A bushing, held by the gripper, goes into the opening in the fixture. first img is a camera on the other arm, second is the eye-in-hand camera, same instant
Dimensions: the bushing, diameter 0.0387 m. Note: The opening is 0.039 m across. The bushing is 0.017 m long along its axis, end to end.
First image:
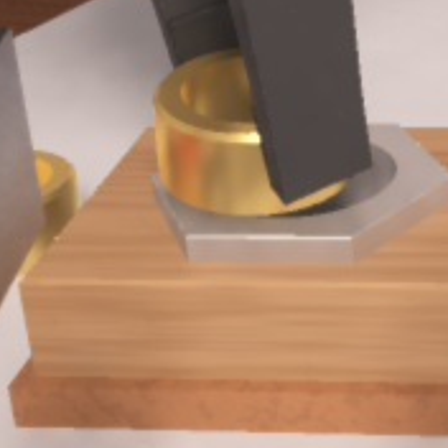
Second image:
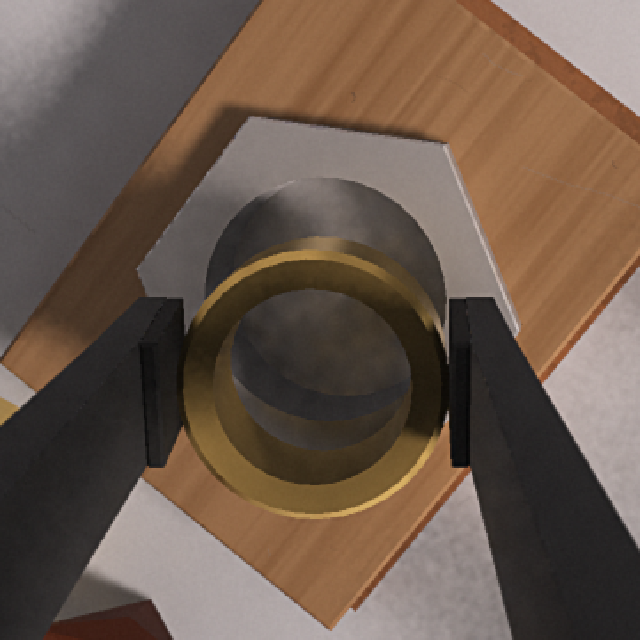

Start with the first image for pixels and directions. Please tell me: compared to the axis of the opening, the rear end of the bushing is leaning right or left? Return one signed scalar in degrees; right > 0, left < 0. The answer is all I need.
3
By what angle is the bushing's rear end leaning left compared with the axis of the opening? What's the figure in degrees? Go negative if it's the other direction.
-3
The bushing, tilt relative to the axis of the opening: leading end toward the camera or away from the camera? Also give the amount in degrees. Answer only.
away, 7°
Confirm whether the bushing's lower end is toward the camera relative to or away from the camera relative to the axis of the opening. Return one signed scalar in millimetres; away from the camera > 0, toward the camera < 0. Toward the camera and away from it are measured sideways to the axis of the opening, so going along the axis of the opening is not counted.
-4
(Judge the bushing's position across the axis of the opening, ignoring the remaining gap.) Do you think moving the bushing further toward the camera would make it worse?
Yes
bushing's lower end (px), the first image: [259, 162]
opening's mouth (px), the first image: [300, 174]
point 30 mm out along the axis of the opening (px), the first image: [286, 34]
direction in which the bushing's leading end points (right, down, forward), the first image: [-0.03, 0.89, 0.46]
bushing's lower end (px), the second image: [321, 361]
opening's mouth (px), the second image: [324, 300]
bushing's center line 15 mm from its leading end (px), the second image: [313, 385]
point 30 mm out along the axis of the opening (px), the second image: [278, 339]
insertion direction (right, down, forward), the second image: [0.13, -0.10, 0.99]
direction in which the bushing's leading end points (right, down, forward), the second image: [0.00, -0.10, 1.00]
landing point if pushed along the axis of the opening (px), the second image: [328, 354]
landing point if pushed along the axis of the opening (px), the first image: [262, 186]
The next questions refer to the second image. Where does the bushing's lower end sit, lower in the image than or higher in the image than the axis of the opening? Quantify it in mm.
lower, 9 mm
